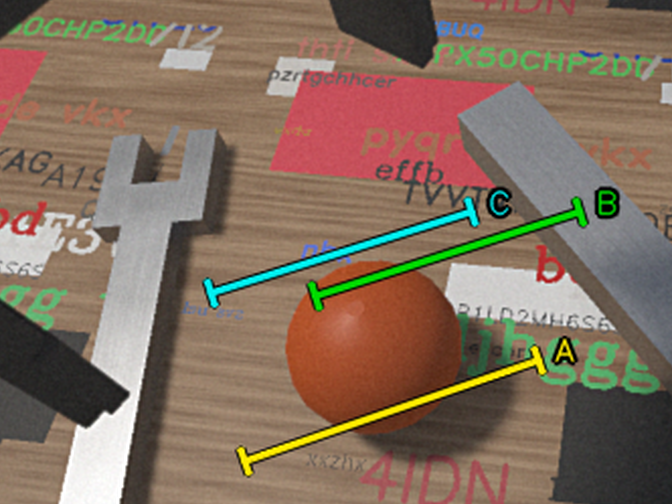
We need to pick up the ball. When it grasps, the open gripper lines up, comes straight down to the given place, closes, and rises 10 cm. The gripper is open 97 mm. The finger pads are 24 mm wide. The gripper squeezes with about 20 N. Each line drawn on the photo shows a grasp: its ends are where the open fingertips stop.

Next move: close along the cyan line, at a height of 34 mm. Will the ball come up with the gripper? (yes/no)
no
